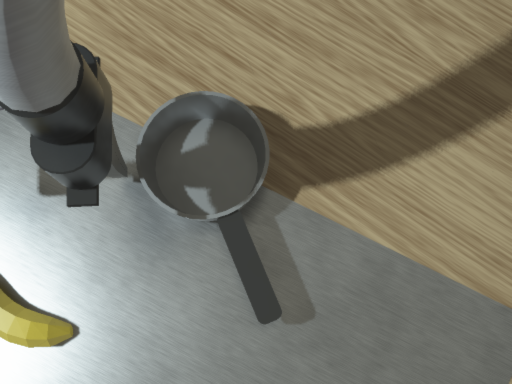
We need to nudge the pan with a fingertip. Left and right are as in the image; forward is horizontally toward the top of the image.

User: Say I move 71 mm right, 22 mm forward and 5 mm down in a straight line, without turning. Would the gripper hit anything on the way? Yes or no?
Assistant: Yes
